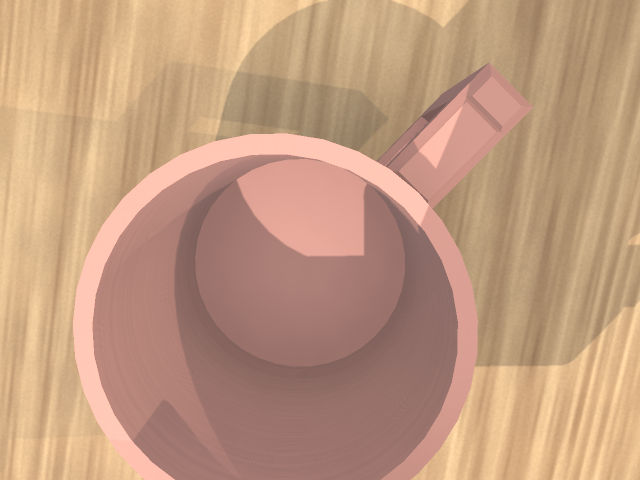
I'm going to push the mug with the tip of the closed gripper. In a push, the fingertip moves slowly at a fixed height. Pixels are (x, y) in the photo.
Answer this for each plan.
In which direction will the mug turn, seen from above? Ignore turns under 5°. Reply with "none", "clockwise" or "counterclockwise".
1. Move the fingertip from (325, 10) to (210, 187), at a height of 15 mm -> counterclockwise
